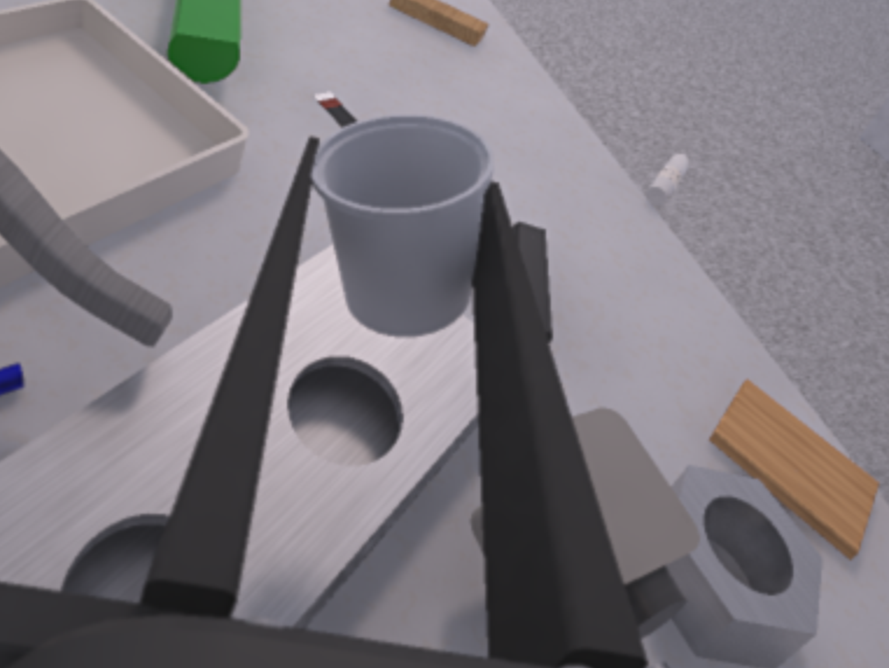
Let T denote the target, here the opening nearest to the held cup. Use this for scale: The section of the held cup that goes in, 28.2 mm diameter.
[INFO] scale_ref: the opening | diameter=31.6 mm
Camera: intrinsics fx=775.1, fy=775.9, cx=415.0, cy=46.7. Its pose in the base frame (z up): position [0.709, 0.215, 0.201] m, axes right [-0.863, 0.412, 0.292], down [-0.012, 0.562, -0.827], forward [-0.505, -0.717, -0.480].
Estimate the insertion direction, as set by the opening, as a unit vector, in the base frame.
[0.00, 0.00, -1.00]
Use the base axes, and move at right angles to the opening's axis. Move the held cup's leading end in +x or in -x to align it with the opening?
-x
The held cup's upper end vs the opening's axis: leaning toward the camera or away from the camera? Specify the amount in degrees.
1° away
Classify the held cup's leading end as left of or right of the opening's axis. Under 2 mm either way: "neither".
right
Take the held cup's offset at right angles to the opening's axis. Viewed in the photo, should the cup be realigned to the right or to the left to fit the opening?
Left
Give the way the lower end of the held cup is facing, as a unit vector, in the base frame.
[-0.24, 0.24, -0.94]
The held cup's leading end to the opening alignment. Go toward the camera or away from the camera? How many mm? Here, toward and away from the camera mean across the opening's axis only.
6.2 mm away
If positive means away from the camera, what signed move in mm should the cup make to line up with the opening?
+6.2 mm
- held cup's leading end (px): [408, 290]
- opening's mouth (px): [346, 407]
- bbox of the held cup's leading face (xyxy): [345, 250, 470, 337]
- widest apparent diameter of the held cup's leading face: 126 px
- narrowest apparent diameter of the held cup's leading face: 86 px
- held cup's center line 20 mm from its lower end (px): [404, 216]
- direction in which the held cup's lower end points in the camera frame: [0.03, 0.92, 0.40]
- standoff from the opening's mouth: 53.7 mm
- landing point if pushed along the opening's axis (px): [348, 432]
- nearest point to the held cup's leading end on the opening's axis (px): [404, 267]
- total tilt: 20°
